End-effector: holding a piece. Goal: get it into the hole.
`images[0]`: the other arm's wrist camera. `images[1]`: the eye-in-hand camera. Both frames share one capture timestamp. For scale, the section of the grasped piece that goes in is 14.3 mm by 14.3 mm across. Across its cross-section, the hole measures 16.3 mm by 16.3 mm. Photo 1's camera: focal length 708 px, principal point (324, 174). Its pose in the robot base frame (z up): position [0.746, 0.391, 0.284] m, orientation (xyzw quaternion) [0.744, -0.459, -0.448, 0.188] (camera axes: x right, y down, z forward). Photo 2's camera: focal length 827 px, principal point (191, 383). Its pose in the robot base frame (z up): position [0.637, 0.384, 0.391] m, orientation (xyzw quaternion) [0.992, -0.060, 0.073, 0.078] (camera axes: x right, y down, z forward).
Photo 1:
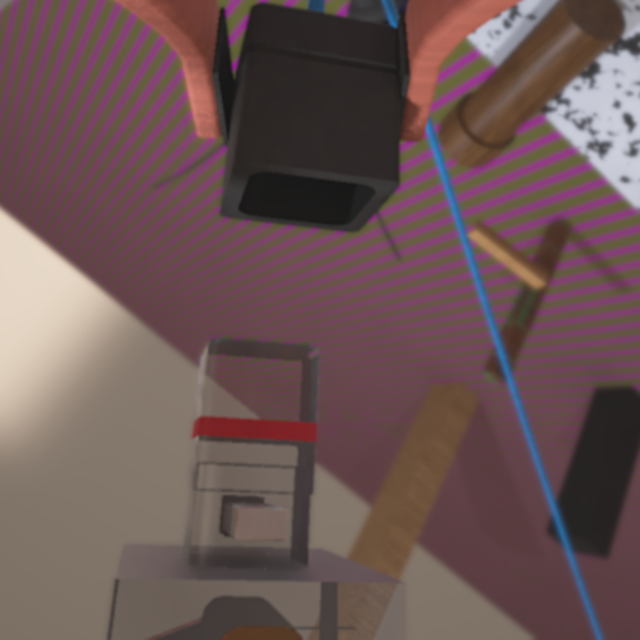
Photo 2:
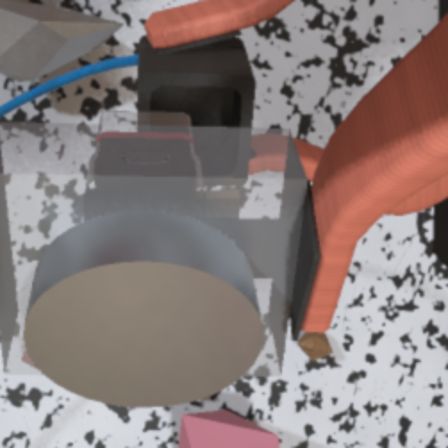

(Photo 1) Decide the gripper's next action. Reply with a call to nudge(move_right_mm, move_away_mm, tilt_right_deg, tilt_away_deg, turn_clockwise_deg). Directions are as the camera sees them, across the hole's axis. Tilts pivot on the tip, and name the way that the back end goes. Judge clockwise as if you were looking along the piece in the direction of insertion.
nudge(4.7, -8.3, 0, 0, 0)

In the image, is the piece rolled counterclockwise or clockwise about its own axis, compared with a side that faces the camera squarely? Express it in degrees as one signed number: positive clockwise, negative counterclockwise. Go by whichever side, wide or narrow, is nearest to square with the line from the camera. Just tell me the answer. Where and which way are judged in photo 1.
8

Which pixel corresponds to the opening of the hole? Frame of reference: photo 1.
(303, 201)

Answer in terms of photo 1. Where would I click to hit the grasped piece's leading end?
(258, 350)

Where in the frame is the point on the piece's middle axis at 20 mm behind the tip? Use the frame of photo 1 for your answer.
(245, 516)

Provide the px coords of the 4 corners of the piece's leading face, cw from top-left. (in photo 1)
(211, 336), (319, 345), (298, 361), (203, 353)

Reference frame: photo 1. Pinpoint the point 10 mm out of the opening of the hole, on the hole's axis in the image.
(299, 274)

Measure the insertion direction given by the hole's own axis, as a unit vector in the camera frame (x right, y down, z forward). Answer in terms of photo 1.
[0.04, -0.92, 0.40]

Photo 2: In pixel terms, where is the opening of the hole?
(194, 131)

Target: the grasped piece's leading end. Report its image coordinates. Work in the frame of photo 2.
(145, 153)

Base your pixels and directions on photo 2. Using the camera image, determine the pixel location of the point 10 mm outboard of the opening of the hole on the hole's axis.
(197, 153)

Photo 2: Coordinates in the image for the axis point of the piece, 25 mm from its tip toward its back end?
(144, 227)

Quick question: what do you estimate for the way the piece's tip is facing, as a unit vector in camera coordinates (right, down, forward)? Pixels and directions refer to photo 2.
[-0.04, -0.62, 0.78]

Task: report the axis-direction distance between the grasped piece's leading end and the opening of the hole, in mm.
18

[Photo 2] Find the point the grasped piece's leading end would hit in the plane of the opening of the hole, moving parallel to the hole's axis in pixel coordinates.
(145, 112)

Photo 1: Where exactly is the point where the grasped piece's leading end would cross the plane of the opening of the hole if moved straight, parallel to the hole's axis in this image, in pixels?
(268, 219)

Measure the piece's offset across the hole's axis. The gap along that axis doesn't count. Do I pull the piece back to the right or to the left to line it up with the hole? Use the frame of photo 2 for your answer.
right

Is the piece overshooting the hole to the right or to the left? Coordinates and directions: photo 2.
left

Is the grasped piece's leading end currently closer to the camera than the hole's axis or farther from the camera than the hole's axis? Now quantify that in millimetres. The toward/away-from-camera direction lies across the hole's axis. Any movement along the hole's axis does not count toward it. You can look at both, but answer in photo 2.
4 mm closer

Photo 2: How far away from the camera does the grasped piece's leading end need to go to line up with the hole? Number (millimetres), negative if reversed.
4
